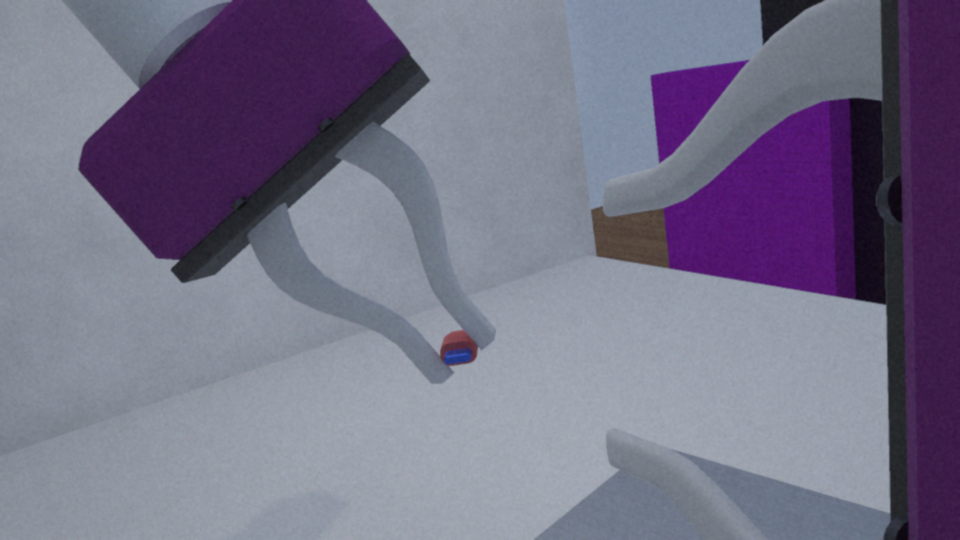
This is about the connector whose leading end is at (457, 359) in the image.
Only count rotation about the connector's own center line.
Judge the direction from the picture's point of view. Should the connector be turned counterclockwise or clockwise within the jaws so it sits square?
Counterclockwise

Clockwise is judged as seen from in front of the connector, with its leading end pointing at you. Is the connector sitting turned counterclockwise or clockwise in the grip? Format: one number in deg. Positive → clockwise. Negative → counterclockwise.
31

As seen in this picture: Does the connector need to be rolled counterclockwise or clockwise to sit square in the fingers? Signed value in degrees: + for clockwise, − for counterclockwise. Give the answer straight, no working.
-31

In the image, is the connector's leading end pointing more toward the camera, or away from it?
Toward

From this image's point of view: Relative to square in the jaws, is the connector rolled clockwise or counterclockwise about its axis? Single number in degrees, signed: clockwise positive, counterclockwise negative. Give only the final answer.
31
